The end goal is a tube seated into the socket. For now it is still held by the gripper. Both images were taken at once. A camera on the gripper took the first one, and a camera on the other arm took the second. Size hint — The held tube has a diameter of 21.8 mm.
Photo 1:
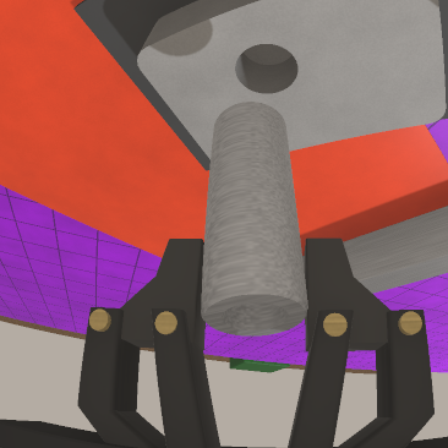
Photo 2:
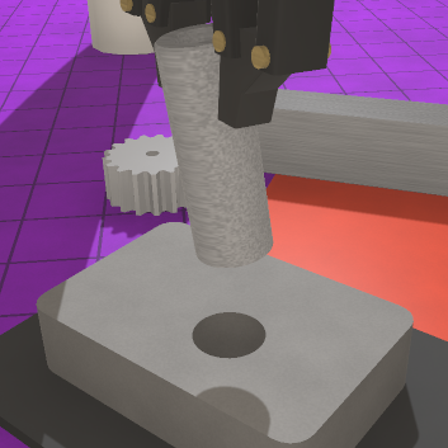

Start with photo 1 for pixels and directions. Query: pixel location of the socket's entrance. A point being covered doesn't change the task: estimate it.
(266, 69)
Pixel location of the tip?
(250, 131)
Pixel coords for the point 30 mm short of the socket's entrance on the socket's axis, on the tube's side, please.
(262, 124)
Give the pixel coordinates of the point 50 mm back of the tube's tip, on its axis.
(253, 276)
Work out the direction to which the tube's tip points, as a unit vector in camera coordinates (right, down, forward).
[-0.08, -0.84, 0.53]
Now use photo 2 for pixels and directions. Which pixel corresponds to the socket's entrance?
(228, 334)
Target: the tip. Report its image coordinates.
(234, 246)
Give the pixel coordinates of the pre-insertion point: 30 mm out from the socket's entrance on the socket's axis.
(226, 250)
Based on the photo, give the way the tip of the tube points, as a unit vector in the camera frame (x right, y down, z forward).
[0.15, 0.86, 0.48]
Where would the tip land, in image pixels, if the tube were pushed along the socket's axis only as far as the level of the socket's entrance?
(236, 340)
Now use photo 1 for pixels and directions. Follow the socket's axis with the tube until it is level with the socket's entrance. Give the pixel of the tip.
(256, 70)
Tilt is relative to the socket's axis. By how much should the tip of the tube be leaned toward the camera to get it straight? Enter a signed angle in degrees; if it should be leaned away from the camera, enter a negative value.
7°
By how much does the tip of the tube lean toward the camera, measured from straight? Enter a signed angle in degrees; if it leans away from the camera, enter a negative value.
-7°
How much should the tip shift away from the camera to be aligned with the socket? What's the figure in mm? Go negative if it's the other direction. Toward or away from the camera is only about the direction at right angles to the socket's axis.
-1
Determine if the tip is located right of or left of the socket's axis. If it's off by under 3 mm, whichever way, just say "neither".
Left
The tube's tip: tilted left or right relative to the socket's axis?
Left
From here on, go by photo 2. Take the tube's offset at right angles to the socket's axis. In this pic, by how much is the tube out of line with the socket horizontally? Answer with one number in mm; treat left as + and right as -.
-2 mm
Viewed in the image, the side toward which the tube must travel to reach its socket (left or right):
Left
